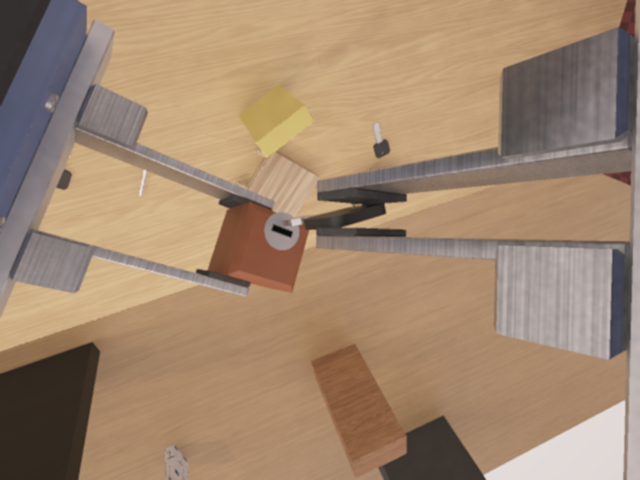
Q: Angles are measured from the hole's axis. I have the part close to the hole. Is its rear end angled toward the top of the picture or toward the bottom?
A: Bottom
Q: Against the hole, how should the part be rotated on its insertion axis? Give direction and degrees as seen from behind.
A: Clockwise 32.9°
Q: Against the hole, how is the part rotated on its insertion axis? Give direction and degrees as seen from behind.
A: Anticlockwise 32.9°
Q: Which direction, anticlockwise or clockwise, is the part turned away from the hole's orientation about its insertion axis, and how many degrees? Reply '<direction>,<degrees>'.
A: anticlockwise,32.9
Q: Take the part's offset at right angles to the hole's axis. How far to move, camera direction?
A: 2 mm toward the camera.
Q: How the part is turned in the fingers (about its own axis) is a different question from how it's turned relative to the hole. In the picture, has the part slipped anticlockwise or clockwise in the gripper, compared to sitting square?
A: anticlockwise
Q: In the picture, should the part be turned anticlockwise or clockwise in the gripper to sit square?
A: clockwise
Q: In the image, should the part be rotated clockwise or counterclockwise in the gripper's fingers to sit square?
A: clockwise
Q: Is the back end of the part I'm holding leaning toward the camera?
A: No.
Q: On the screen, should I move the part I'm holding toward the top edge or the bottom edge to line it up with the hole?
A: bottom
